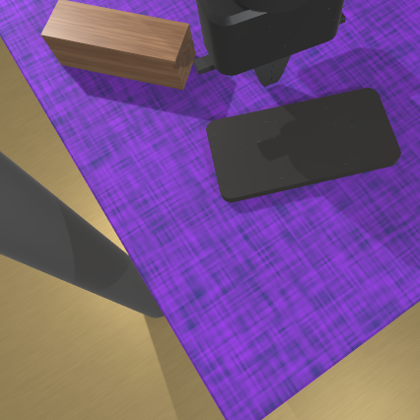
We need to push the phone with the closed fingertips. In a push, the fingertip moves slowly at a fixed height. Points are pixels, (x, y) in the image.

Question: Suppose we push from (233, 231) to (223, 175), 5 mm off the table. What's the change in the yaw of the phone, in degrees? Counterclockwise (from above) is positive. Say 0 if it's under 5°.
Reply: -13
